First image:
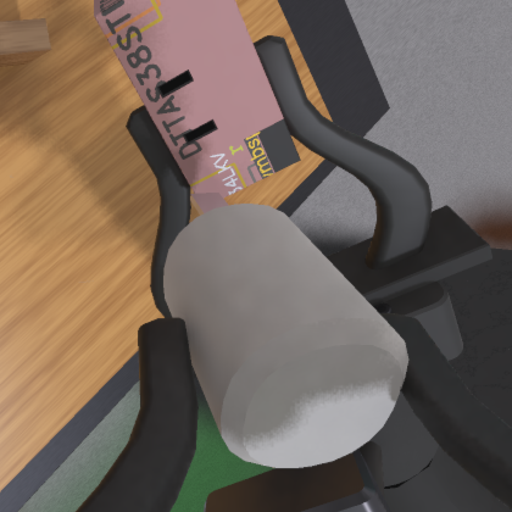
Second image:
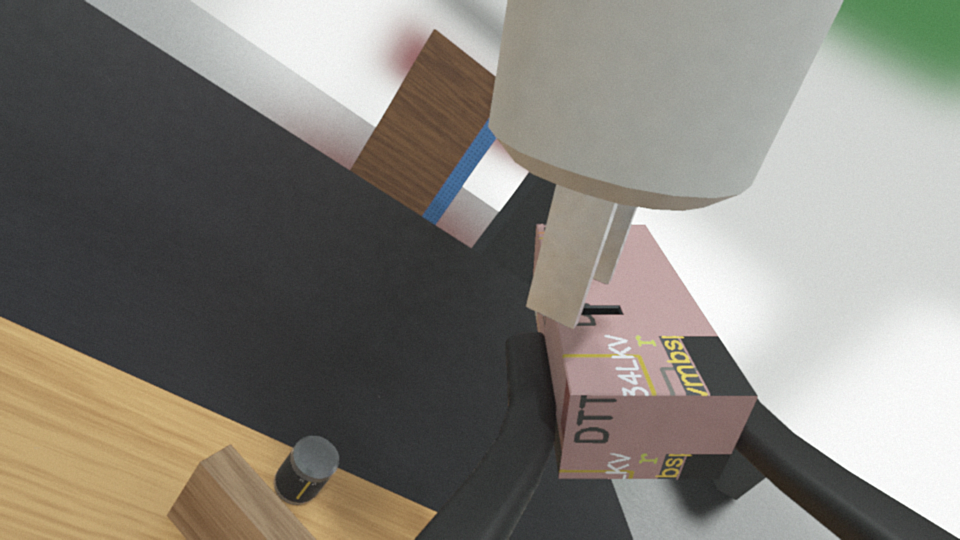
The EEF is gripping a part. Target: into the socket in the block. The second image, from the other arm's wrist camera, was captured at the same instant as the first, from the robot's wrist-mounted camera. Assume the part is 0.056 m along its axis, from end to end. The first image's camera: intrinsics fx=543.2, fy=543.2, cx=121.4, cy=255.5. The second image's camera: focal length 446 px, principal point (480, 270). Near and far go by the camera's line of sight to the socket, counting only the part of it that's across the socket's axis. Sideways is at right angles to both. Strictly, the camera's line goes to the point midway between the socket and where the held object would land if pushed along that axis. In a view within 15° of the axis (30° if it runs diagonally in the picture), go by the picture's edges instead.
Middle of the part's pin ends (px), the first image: (200, 221)
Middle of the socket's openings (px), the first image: (188, 108)
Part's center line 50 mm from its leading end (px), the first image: (301, 378)
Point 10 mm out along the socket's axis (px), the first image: (194, 127)
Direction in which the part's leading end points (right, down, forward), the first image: [-0.17, -0.51, 0.84]
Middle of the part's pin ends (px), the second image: (571, 294)
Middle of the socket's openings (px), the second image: (592, 288)
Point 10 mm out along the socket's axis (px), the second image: (599, 241)
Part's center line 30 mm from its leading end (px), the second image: (649, 43)
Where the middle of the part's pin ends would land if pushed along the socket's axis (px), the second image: (562, 365)
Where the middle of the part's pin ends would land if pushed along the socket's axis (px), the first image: (192, 192)
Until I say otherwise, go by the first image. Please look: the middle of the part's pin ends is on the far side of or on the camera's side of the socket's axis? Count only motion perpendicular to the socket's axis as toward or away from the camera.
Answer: Far side
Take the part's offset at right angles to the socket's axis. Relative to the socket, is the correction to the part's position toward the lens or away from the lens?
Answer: Toward the lens
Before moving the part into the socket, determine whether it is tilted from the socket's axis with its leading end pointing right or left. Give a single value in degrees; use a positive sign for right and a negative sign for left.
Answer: -9
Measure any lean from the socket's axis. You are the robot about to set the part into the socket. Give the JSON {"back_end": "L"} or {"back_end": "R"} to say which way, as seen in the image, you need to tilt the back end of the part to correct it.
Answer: {"back_end": "L"}
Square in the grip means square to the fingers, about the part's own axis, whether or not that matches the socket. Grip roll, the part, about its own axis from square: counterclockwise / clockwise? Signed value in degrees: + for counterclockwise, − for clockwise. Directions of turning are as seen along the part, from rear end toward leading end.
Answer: -3
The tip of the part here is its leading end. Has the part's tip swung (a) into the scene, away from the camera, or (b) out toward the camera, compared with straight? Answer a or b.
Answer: a
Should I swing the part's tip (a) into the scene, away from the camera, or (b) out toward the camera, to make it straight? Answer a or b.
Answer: b
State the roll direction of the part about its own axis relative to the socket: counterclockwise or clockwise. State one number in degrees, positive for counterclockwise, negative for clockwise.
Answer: -32
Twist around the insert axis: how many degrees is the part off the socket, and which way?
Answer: 32°, clockwise
